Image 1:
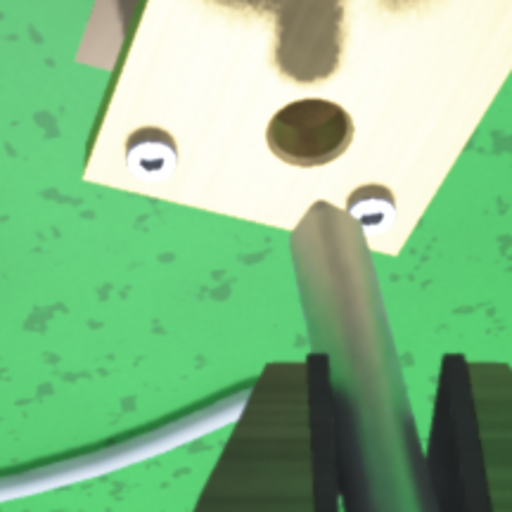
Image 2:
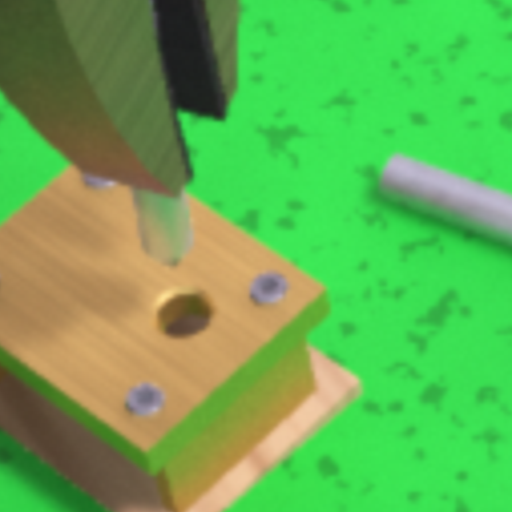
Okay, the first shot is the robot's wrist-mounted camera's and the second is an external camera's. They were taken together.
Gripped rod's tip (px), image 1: (319, 207)
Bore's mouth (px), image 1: (309, 133)
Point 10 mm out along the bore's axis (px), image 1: (318, 200)
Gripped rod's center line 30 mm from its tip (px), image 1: (380, 466)
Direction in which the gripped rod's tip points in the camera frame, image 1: [-0.11, -0.70, 0.71]
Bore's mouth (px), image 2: (182, 312)
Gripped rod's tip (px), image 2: (171, 262)
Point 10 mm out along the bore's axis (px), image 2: (171, 266)
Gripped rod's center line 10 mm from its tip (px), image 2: (162, 211)
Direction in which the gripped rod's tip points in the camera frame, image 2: [0.09, 0.69, 0.72]
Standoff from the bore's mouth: 10.8 mm
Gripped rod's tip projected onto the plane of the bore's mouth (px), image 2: (183, 312)
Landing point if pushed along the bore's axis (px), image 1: (310, 134)

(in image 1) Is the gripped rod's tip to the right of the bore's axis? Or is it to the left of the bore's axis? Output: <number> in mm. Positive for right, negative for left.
0.1

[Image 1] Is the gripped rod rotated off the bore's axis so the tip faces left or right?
Left

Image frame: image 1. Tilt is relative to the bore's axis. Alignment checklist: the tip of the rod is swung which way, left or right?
left

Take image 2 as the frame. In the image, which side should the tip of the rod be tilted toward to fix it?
Right

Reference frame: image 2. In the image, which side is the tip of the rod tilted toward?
Left
